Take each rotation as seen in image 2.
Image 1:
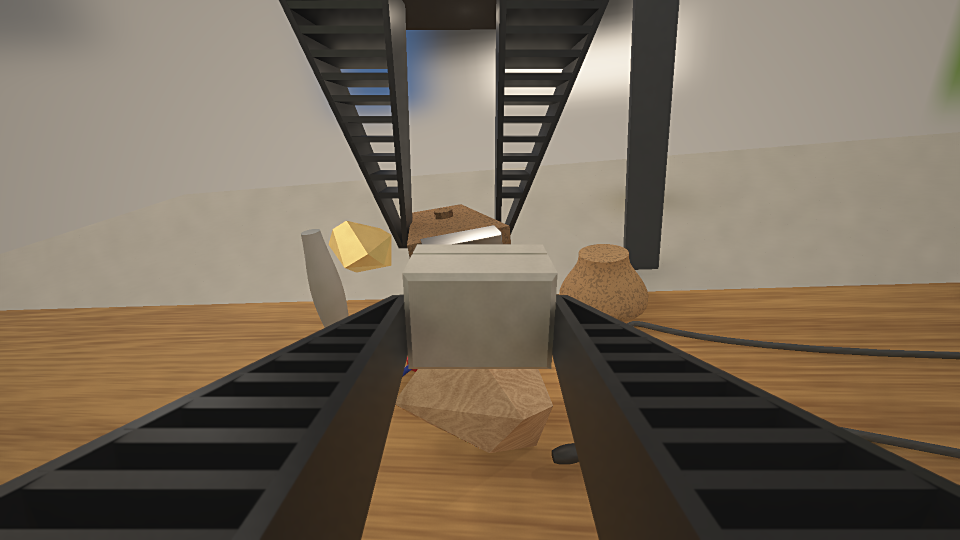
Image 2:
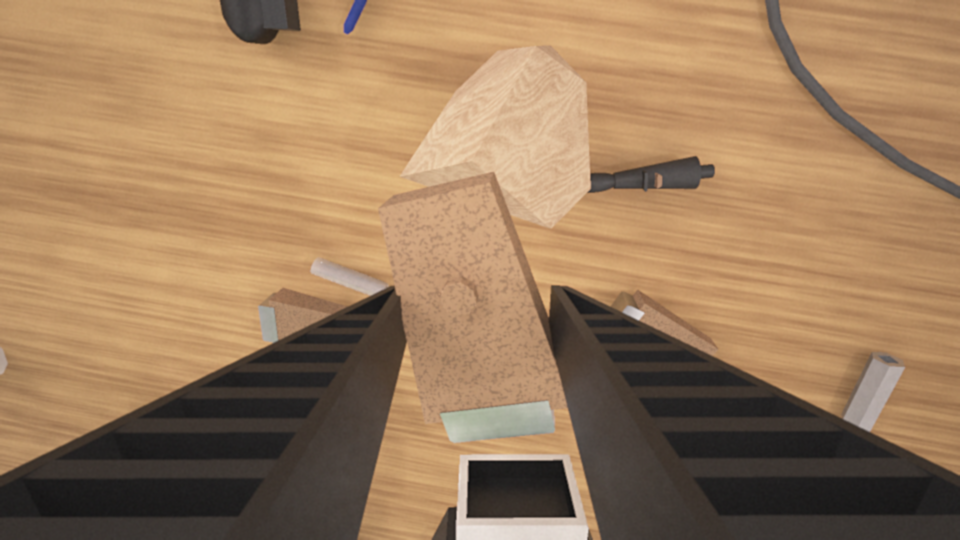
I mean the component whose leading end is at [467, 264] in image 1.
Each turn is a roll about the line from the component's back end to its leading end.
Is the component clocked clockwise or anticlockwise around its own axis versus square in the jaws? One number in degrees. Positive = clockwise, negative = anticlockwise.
7
